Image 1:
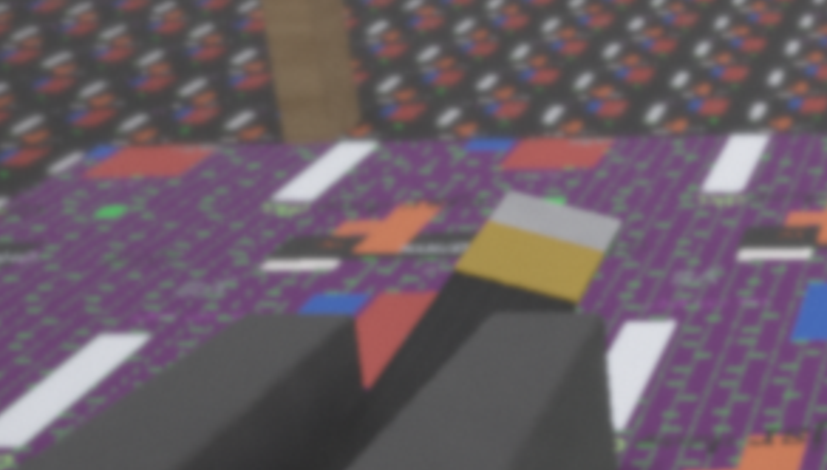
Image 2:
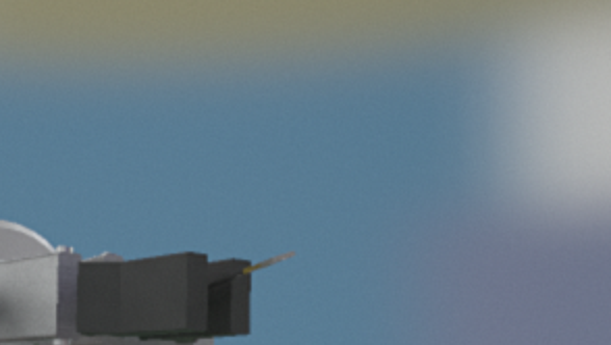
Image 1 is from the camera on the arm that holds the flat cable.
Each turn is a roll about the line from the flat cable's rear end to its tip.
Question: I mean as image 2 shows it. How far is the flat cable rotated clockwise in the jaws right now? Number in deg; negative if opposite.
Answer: -18.6

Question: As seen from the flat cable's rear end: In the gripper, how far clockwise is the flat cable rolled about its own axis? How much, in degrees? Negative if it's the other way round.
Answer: +18.6
